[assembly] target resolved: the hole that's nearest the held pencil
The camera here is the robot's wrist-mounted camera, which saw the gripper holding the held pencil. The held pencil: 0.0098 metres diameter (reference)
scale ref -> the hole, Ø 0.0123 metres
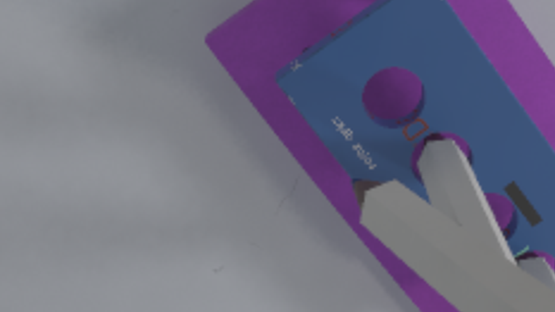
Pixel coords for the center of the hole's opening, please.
(393, 97)
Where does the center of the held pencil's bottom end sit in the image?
(353, 181)
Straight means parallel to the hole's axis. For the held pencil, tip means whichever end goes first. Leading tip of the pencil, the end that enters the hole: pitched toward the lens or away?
Away
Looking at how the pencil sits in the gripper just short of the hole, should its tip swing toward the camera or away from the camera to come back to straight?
Its tip should swing 5° toward the camera.
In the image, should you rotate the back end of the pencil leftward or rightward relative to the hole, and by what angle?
Leftward, 13°
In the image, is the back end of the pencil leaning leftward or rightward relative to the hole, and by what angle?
Rightward, 13°
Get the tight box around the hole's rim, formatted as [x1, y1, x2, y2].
[362, 67, 425, 128]
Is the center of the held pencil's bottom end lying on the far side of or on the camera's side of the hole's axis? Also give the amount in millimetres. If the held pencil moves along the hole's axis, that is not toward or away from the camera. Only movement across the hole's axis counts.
2.4 mm to the far side
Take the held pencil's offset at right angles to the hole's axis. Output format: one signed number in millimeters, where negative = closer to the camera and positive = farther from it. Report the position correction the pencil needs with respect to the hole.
-2.4
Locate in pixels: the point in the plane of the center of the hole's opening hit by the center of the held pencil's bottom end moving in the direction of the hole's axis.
(342, 123)
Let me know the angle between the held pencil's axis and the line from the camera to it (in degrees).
20
